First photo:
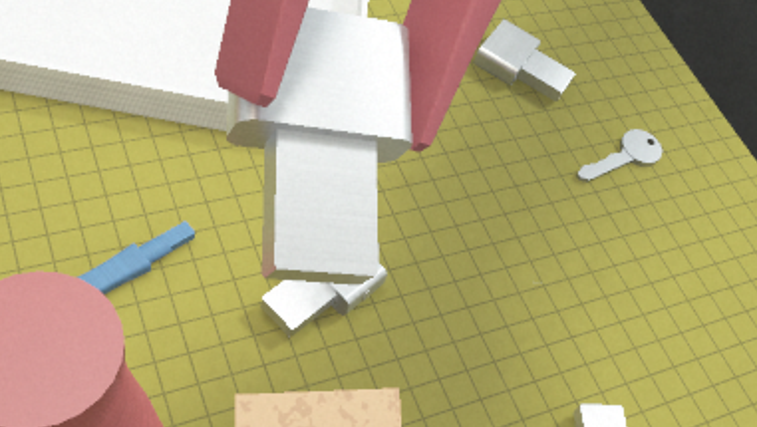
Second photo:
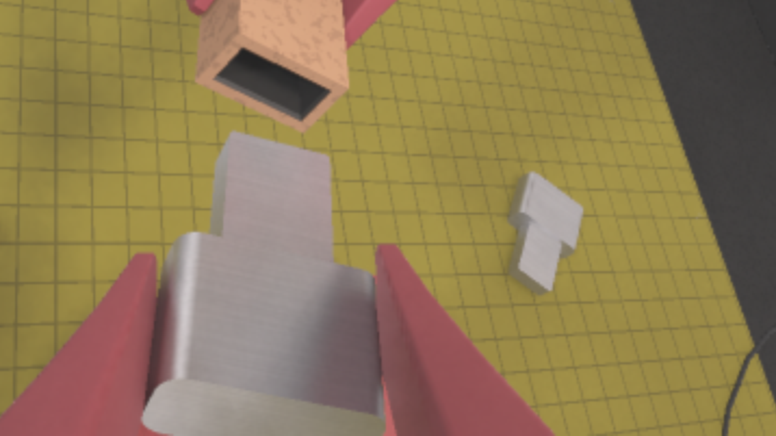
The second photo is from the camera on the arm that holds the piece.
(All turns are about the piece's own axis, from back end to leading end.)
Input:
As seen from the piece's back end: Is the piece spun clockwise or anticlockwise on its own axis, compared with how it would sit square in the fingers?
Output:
Clockwise
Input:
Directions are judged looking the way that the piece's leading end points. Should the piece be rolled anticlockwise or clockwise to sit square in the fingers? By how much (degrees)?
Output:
Anticlockwise, 21 deg
